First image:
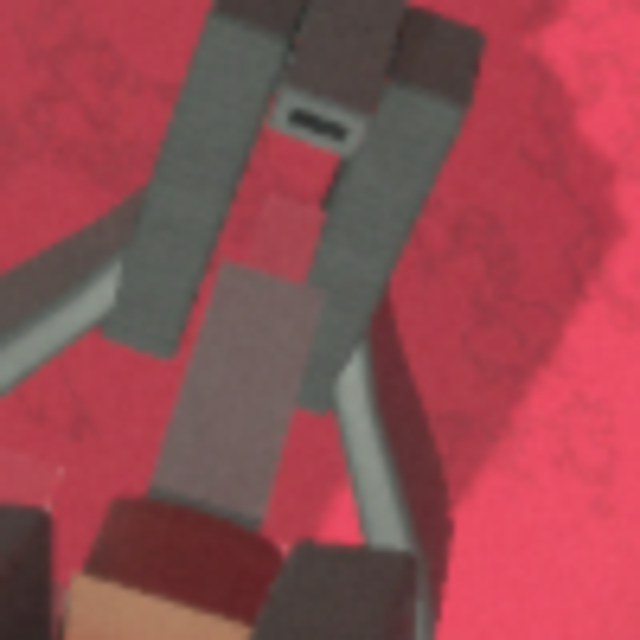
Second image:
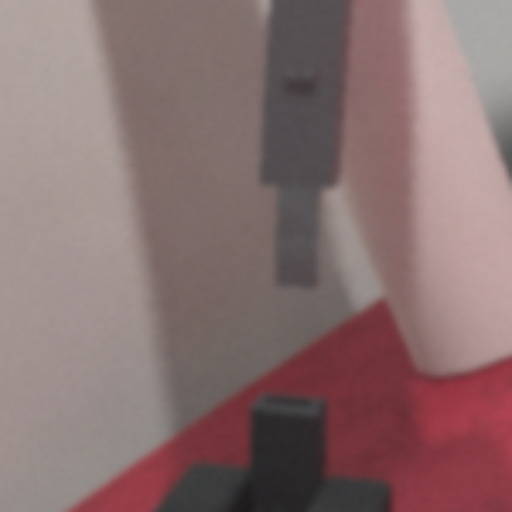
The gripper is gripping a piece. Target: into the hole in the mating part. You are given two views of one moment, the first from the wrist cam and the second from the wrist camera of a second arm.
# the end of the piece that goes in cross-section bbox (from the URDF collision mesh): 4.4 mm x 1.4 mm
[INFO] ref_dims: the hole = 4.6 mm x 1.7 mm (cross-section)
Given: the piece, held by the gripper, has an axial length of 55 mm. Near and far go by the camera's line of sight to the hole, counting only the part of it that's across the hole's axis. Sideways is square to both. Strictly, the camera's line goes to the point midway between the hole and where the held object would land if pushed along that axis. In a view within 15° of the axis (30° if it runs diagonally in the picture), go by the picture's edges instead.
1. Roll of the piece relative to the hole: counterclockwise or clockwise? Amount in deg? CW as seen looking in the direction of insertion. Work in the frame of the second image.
Unclear from this view: probably between 4° clockwise and 29° counterclockwise. I'd look again from closer, or from another side.
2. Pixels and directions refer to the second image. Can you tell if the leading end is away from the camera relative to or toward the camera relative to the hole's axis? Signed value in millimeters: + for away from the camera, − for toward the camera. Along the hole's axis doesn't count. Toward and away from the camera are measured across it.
1.3
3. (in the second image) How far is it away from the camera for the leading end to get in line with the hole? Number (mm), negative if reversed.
-1.3
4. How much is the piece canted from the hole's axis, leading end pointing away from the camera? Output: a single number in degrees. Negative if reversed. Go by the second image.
0
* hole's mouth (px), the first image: [318, 125]
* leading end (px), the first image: [294, 208]
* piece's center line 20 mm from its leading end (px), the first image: [235, 399]
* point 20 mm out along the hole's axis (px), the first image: [265, 293]
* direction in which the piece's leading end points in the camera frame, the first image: [0.06, -0.70, 0.71]
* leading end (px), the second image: [296, 285]
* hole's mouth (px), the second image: [289, 401]
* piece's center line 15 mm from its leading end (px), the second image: [302, 139]
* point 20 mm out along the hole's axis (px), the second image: [295, 210]
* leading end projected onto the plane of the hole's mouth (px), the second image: [293, 397]
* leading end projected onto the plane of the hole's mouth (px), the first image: [324, 112]
